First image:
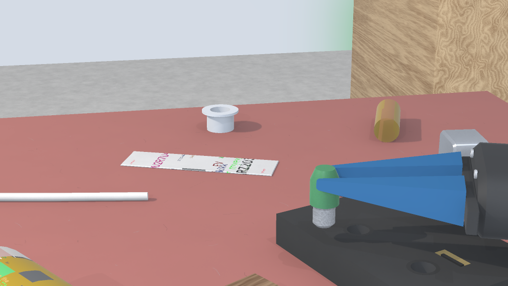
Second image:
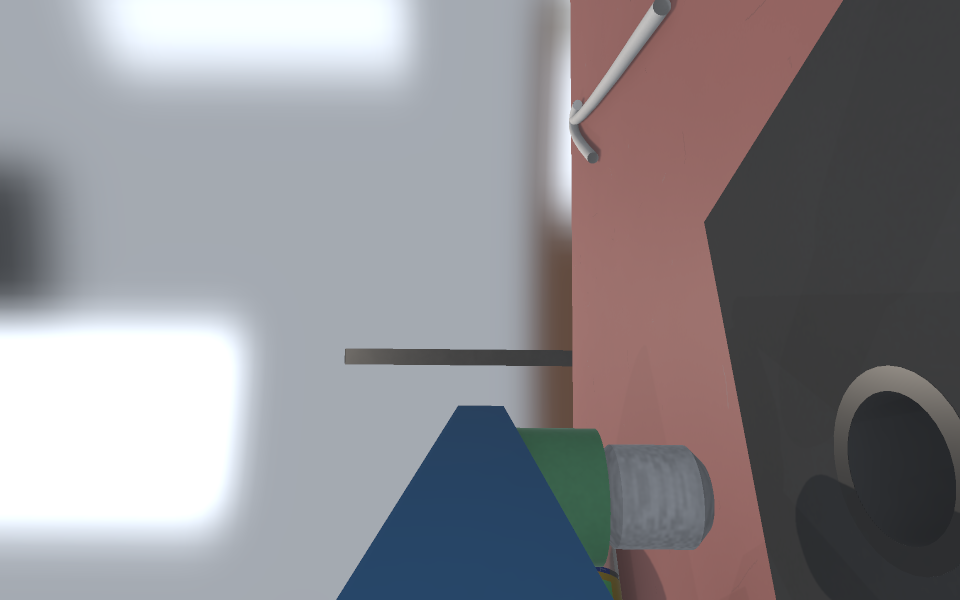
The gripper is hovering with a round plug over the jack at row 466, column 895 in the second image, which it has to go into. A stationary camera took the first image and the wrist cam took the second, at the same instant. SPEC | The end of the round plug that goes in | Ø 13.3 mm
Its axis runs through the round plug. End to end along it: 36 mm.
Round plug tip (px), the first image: (323, 224)
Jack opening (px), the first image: (358, 229)
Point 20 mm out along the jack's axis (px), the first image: (359, 199)
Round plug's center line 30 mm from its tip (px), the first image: (325, 177)
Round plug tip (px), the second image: (700, 496)
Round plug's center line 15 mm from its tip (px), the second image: (588, 495)
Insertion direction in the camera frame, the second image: [1.00, 0.01, 0.00]
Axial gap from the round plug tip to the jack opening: 9.1 mm
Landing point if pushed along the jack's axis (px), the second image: (768, 496)
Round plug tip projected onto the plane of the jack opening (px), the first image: (323, 238)

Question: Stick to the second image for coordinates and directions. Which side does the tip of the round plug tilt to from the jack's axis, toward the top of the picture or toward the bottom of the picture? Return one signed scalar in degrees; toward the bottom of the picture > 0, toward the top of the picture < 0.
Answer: 0

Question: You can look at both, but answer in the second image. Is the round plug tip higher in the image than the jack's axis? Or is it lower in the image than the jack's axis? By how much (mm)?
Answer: Lower, 3.3 mm

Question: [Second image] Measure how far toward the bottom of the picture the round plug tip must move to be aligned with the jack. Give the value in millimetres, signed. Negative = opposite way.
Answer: -3.3

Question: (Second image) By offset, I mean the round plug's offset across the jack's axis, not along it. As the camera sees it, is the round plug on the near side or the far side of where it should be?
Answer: the far side
